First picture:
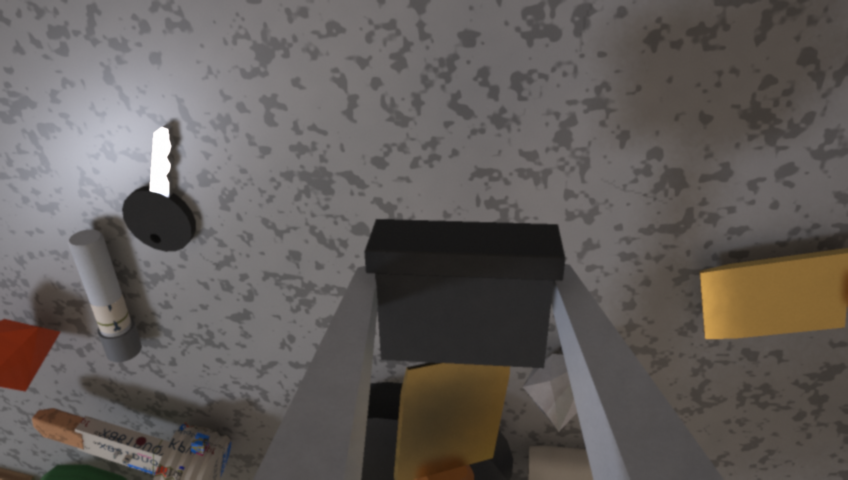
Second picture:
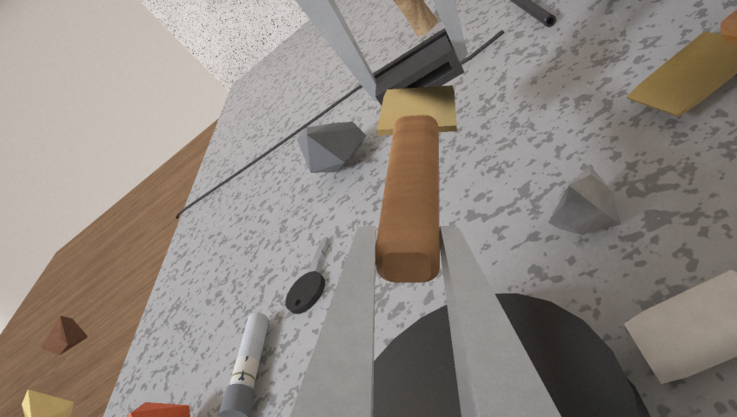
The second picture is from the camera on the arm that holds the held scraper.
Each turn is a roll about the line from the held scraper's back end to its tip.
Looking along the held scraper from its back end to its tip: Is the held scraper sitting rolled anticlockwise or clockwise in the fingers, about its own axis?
Anticlockwise

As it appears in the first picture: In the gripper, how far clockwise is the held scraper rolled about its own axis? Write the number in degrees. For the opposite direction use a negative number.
5.7

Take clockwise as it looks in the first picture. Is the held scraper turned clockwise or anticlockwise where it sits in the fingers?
Clockwise
